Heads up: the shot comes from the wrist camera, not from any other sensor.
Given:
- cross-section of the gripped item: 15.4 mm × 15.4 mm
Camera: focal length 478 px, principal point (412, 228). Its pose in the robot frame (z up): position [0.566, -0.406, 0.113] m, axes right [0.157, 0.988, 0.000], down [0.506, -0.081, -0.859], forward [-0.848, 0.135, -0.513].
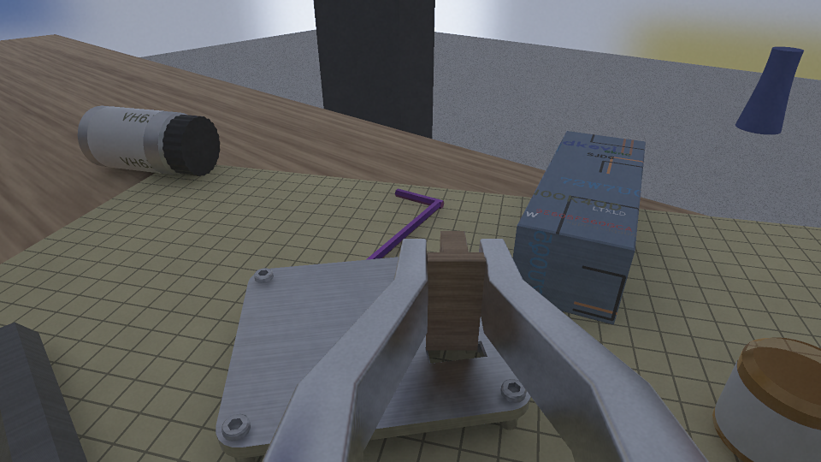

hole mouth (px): (451, 338)
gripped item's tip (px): (449, 333)
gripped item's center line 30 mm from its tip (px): (454, 253)
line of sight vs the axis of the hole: 46.3 degrees
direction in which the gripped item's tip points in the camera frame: [0.00, 0.86, 0.51]
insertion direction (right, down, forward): [0.00, 0.86, 0.51]
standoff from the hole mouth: 1.8 mm
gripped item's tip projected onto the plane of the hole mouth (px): (449, 337)
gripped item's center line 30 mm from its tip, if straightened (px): (454, 253)

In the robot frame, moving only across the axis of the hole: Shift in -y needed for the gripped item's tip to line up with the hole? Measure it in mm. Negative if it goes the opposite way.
-0.5

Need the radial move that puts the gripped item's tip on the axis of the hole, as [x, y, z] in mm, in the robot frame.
[0.8, 0.5, 0.0]

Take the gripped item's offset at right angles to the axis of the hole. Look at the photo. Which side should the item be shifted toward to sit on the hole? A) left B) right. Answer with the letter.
B

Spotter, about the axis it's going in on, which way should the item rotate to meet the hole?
Counterclockwise

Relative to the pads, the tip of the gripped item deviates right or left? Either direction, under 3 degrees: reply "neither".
neither

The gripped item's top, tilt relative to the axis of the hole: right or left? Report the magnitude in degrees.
0.0 degrees

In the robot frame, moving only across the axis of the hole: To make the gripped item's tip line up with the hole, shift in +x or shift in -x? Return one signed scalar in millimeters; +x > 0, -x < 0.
0.8

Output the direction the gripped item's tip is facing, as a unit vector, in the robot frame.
[0.00, 0.00, -1.00]

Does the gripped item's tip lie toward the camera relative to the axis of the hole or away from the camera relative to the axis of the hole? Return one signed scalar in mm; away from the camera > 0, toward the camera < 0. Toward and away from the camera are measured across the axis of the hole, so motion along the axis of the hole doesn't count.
0.6

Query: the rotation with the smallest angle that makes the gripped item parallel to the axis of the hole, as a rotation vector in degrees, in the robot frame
[0, 0, 0]
